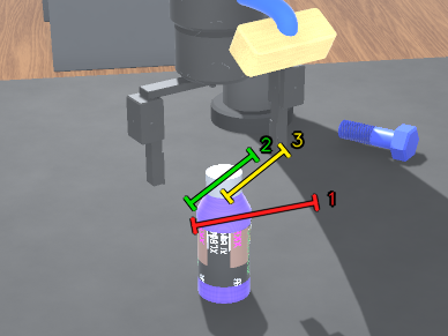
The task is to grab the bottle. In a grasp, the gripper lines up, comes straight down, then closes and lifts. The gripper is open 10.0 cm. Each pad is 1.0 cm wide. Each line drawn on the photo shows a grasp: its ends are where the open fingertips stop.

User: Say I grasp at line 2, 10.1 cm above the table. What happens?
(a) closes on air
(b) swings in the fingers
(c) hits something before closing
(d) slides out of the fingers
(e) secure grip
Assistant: e
